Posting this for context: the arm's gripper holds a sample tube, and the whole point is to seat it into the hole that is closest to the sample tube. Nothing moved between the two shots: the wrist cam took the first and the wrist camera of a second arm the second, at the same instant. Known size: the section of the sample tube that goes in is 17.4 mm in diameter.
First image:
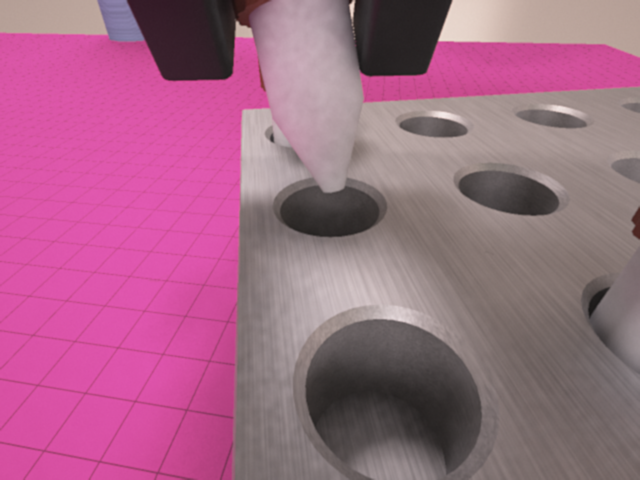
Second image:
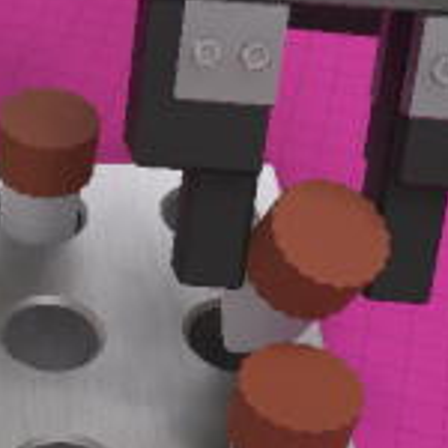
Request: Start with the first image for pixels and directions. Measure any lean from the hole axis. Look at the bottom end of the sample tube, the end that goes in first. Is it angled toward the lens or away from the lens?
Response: toward
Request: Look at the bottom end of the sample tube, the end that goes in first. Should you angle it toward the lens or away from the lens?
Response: away
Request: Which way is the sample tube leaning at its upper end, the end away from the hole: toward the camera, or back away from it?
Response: Back away from it
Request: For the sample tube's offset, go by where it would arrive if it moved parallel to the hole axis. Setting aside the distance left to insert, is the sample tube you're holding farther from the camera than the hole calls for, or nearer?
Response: Farther
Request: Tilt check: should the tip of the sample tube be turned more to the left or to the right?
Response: left
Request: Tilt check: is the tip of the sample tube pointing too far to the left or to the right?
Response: right
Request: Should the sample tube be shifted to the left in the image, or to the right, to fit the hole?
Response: It should be shifted to the left.
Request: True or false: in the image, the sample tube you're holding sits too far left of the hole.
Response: False
